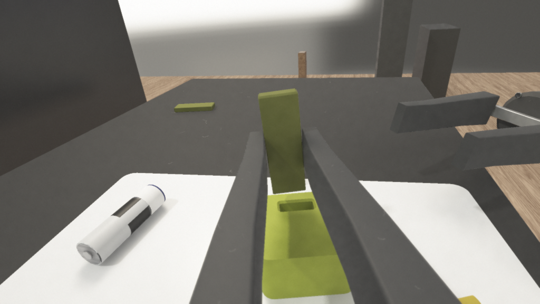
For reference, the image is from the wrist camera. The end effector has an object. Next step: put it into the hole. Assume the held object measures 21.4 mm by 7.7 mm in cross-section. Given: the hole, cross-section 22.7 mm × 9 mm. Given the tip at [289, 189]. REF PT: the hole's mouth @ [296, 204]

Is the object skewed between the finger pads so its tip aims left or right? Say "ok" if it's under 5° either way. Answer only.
ok
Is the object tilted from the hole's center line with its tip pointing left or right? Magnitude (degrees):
right, 3°
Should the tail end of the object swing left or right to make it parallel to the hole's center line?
right
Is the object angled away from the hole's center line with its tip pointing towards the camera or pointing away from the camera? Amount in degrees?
away, 1°
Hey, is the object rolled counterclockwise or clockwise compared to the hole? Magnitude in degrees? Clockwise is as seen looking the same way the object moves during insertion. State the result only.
0°
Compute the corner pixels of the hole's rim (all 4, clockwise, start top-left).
[279, 202], [312, 199], [314, 207], [279, 210]
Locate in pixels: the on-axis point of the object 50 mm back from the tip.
[280, 118]
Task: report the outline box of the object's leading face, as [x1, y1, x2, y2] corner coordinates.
[273, 185, 304, 194]
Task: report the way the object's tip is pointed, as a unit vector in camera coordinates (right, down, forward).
[0.13, 0.87, 0.48]
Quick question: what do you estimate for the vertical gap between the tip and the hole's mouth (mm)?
11.6 mm
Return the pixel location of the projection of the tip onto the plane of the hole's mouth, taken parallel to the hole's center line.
[289, 204]
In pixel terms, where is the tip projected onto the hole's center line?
[295, 190]
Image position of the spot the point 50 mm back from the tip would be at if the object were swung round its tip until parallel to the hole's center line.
[285, 117]
